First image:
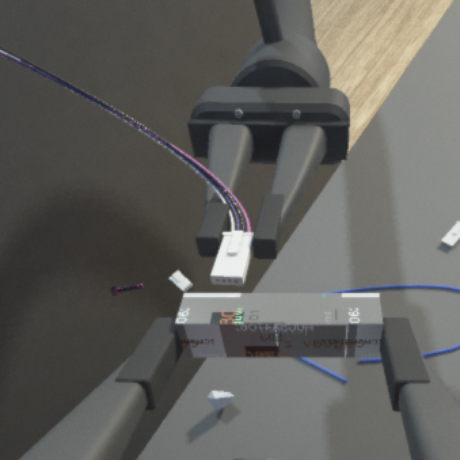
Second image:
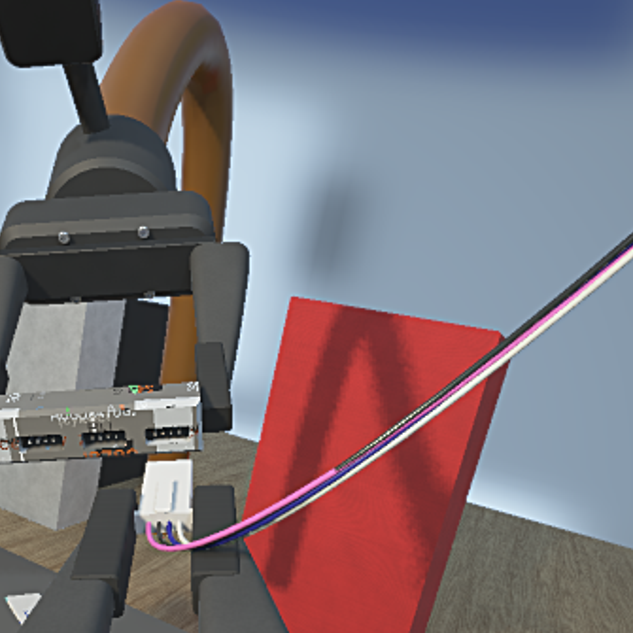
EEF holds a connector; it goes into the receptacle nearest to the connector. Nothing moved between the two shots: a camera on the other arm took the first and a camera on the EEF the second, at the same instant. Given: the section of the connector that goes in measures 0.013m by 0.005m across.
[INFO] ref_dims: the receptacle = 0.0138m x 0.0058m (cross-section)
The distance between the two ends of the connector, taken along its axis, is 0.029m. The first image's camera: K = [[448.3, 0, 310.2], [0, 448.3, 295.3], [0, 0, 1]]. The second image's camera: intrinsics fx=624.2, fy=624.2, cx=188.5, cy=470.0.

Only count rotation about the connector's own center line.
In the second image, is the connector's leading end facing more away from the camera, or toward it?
Away
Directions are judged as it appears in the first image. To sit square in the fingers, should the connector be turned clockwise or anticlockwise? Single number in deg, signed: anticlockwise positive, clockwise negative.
0.6
